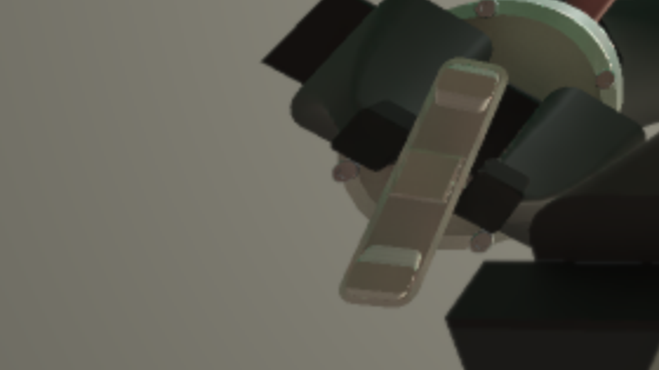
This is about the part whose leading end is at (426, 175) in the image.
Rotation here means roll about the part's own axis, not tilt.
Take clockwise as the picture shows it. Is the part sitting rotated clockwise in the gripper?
no
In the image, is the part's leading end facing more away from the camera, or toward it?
toward
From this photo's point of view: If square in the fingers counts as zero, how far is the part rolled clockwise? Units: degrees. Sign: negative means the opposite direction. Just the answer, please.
-18
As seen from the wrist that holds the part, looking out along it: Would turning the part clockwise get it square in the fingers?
no
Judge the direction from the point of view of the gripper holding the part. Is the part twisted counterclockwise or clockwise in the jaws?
clockwise
